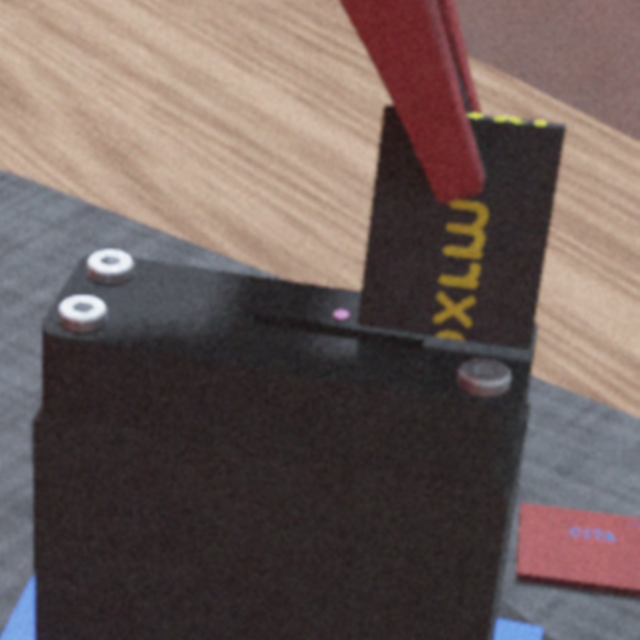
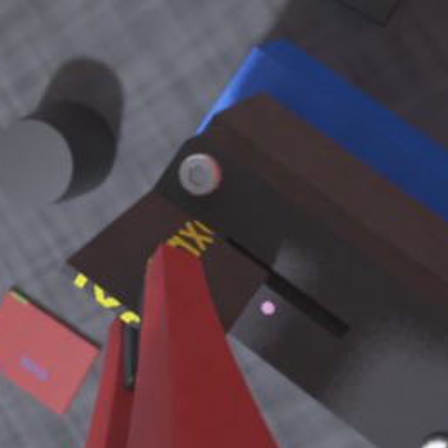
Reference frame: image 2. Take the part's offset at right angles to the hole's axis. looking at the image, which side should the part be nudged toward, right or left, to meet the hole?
right

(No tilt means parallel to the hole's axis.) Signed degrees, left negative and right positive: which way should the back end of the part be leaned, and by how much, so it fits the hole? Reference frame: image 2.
+6°

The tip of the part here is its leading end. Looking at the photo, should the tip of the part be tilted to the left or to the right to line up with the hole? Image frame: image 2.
To the left.

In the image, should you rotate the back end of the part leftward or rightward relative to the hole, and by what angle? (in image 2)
Rightward, 6°

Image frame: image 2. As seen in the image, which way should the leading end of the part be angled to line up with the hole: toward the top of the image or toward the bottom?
bottom

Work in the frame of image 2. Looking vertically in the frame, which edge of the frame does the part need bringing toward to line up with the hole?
The bottom edge

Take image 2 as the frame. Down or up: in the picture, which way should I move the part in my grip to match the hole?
down
